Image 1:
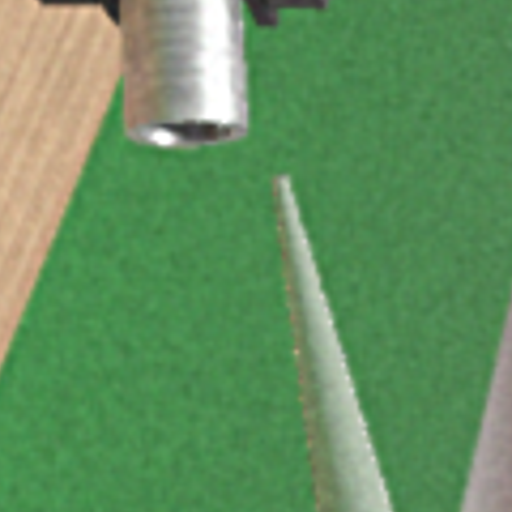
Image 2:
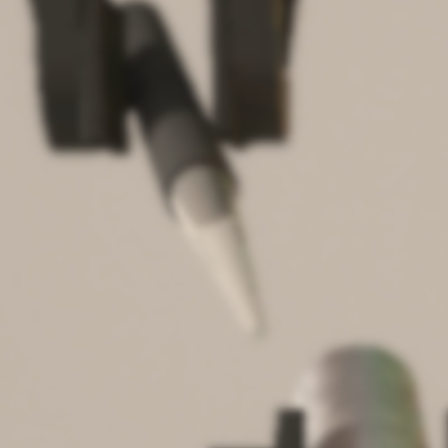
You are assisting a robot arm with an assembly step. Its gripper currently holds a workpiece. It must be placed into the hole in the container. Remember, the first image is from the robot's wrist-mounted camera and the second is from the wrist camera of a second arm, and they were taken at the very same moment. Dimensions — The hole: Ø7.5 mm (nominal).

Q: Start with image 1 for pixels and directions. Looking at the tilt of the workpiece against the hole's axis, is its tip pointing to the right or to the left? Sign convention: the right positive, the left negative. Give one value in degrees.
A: -9
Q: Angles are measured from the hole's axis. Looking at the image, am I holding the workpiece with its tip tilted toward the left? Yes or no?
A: Yes
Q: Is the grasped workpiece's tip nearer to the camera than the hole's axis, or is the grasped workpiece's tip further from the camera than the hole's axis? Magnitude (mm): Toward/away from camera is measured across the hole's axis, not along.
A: nearer, 5 mm
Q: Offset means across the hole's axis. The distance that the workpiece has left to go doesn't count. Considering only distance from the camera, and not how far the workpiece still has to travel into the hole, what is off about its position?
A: It is too close to the camera
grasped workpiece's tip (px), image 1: (279, 178)
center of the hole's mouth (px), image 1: (187, 133)
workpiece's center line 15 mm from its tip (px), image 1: (319, 356)
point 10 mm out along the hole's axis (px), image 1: (193, 251)
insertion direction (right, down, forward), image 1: [-0.06, -1.00, 0.07]
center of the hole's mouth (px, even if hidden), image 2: (357, 397)
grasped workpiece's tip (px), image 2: (259, 333)
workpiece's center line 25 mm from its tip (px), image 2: (211, 215)
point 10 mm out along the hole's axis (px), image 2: (349, 340)
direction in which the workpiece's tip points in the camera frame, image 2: [0.24, 0.38, -0.89]
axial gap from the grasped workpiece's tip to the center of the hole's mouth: 5 mm
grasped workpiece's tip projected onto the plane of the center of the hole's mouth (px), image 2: (260, 362)
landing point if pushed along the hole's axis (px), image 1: (275, 117)
